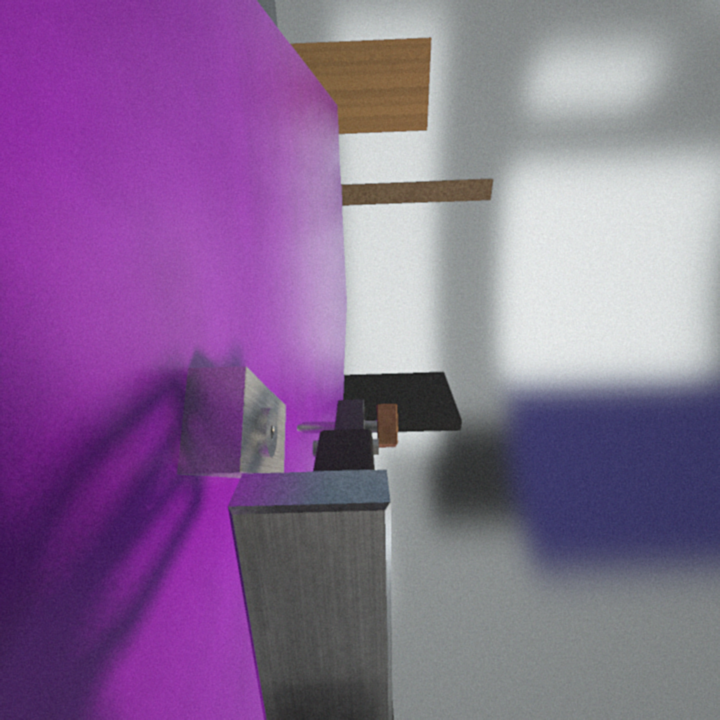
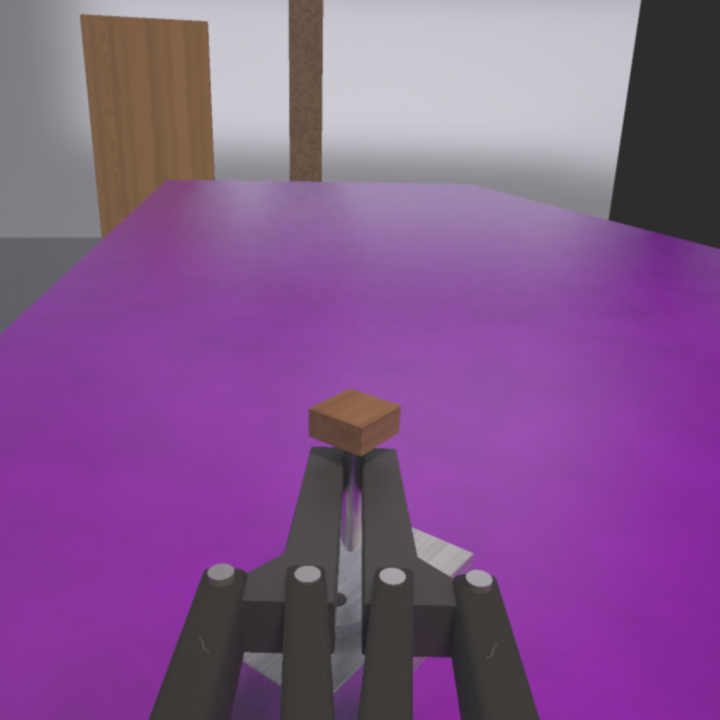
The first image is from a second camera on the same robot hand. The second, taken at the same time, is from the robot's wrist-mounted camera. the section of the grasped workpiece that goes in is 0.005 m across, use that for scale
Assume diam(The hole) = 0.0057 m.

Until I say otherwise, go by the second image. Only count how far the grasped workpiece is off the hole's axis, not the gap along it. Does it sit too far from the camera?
Yes.
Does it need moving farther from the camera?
No.
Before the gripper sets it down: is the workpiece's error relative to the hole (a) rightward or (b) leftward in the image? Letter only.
a
